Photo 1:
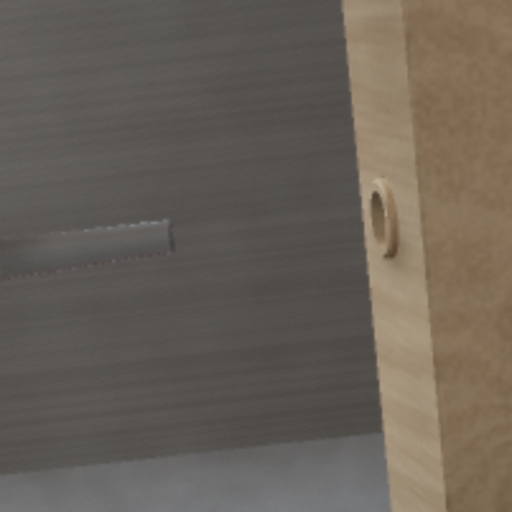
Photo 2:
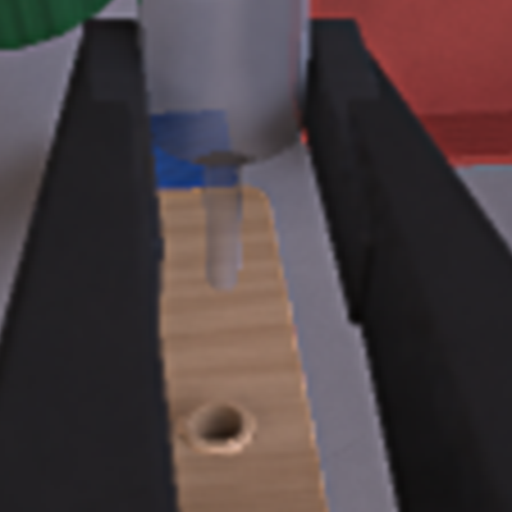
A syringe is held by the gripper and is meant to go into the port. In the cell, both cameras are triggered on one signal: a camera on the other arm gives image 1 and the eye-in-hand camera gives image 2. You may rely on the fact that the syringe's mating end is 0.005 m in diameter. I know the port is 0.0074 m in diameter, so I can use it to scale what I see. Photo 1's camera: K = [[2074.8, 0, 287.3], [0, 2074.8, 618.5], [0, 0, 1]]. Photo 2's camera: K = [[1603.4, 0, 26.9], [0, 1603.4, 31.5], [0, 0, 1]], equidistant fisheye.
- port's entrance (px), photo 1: (378, 219)
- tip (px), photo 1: (171, 236)
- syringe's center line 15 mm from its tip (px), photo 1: (53, 252)
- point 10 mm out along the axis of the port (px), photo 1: (303, 229)
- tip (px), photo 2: (222, 280)
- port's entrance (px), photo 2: (217, 422)
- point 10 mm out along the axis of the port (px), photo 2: (218, 370)
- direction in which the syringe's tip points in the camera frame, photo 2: [0.07, 0.85, 0.52]
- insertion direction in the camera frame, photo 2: [0.07, 0.85, 0.52]
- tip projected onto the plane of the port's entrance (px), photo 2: (220, 430)
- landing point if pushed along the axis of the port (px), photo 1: (376, 207)
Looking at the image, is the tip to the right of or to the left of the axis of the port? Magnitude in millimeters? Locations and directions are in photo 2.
0 mm
